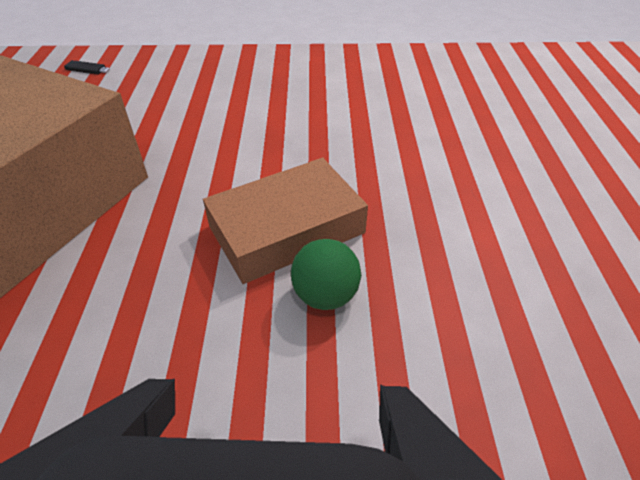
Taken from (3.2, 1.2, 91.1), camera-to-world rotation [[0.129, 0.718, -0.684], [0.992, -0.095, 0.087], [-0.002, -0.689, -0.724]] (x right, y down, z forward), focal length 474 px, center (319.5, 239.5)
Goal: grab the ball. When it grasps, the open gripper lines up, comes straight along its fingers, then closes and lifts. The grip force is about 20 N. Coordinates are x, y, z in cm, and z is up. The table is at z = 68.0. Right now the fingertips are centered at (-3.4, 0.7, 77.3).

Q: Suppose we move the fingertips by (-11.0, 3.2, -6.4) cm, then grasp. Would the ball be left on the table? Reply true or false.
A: false

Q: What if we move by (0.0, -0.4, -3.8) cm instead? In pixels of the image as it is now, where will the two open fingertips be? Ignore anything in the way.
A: (187, 444) and (358, 450)

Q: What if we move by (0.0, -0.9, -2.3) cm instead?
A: (164, 430) and (347, 436)
